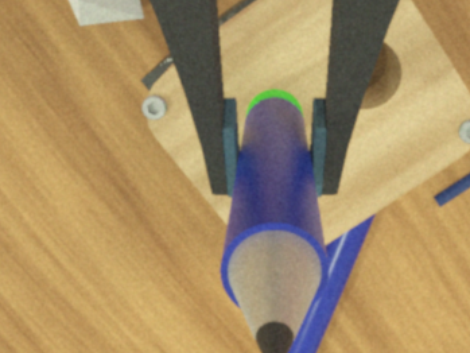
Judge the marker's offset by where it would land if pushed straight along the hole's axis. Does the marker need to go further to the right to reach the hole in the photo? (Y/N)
Y
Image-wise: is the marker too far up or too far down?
Too far down
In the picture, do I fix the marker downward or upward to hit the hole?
Fix it upward in the picture.
